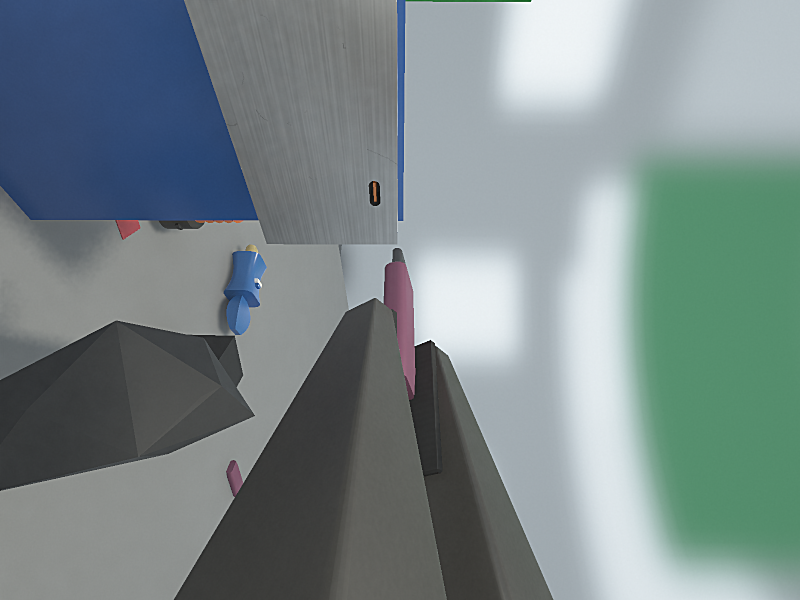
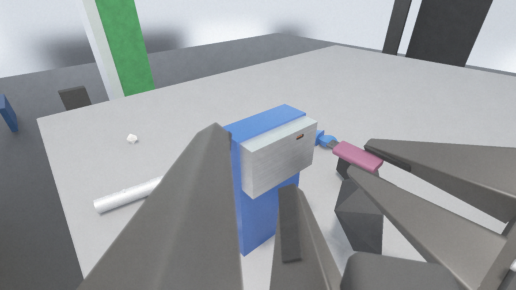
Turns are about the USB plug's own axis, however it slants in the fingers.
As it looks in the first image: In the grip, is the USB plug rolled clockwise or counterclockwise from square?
clockwise

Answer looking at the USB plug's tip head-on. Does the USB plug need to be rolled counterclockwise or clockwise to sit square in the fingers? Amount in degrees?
clockwise, 25°

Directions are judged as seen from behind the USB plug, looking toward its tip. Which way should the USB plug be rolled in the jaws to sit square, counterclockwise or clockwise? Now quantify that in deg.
counterclockwise, 25°
